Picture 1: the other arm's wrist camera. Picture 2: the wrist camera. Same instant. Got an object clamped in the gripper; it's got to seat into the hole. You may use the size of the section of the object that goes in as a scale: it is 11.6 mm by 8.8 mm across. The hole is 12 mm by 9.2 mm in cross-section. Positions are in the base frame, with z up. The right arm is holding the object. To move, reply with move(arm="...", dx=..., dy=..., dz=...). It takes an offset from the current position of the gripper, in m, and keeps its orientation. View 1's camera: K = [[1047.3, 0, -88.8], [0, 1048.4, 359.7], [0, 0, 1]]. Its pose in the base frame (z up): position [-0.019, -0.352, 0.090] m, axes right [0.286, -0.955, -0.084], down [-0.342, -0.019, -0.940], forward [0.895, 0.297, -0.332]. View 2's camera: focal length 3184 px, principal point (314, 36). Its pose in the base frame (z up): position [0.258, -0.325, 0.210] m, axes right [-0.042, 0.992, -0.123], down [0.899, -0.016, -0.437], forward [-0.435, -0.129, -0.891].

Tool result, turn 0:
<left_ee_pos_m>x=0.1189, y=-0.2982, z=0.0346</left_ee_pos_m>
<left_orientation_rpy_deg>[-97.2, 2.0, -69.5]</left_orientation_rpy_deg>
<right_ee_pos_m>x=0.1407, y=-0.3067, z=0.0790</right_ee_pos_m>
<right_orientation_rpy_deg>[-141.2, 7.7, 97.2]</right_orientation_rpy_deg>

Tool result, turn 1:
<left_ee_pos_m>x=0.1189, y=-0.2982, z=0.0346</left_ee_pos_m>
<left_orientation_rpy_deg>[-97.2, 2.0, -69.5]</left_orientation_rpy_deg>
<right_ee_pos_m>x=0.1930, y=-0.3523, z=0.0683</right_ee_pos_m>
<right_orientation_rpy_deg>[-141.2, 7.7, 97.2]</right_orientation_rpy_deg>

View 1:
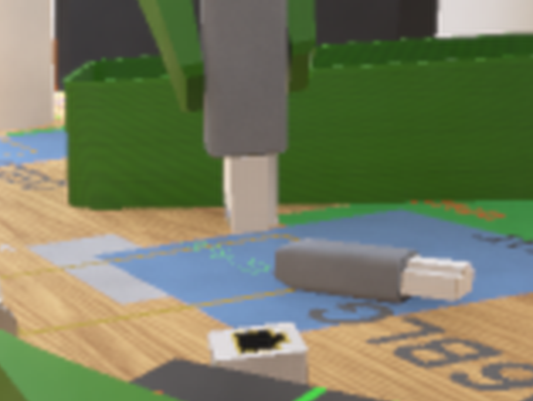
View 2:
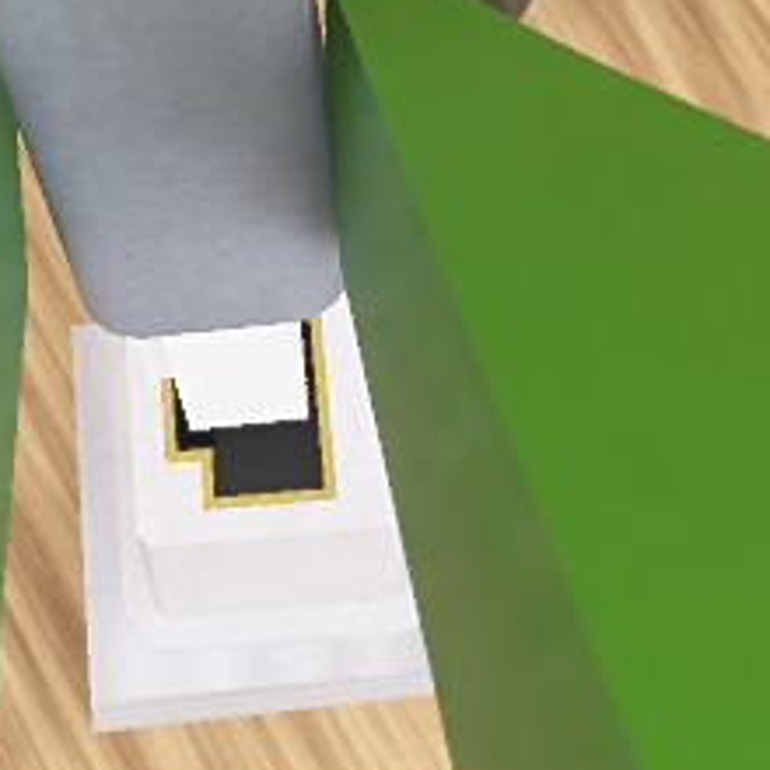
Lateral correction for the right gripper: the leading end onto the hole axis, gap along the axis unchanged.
move(arm="right", dx=-0.0039, dy=0.0001, dz=-0.0001)
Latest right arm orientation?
[-141.2, 7.7, 97.2]
